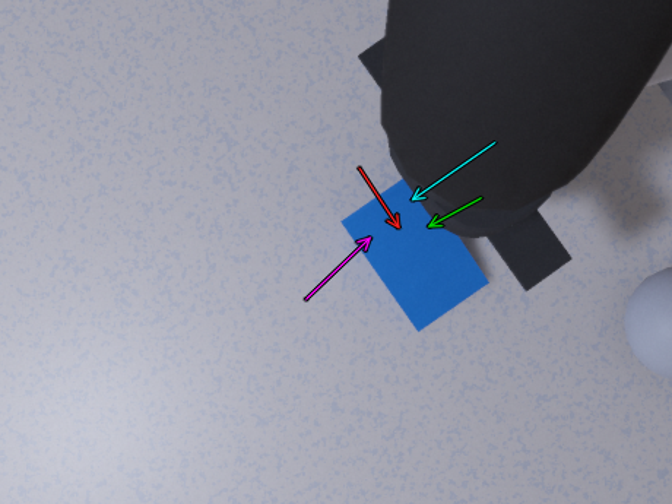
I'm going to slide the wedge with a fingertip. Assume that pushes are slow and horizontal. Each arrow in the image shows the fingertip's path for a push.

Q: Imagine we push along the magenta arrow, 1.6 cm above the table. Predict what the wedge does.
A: It slides, and turns clockwise by about 5° (seen from above).
